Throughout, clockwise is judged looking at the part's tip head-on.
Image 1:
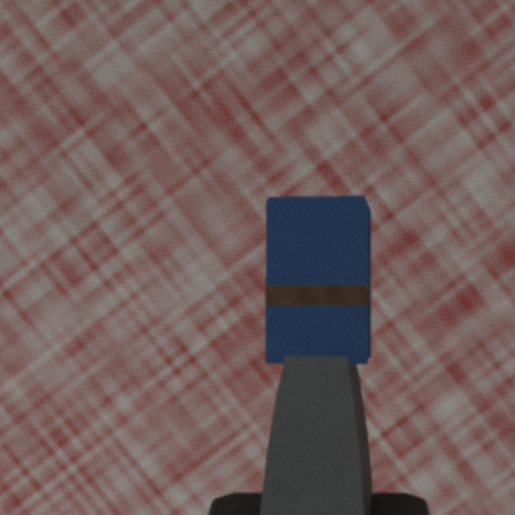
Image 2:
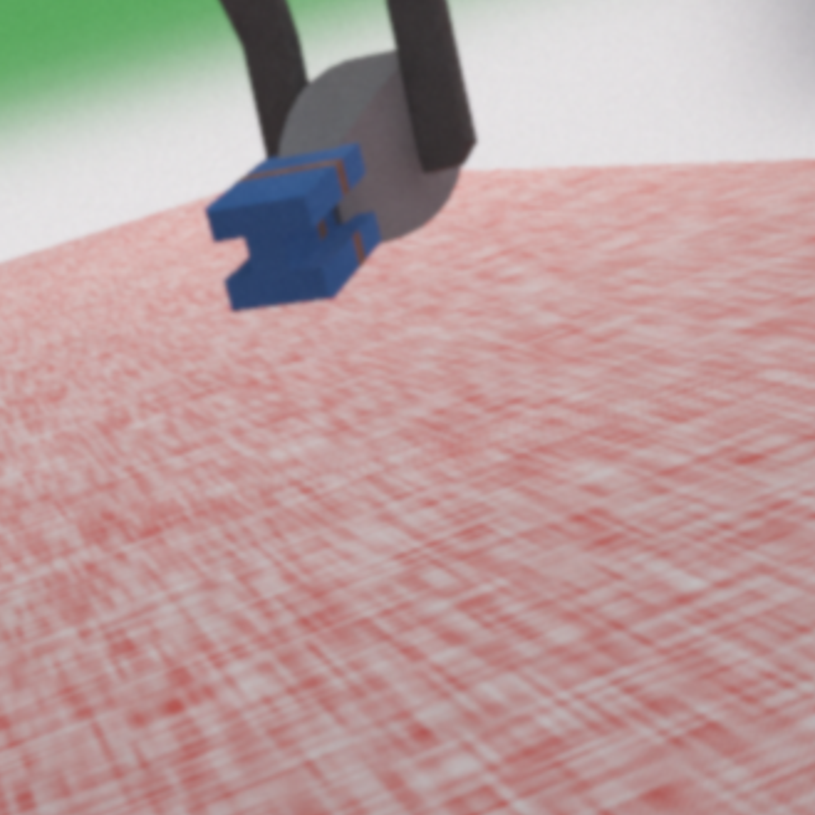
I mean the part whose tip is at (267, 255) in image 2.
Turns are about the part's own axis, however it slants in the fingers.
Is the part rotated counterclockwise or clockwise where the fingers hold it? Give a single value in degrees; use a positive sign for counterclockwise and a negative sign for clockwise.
-5
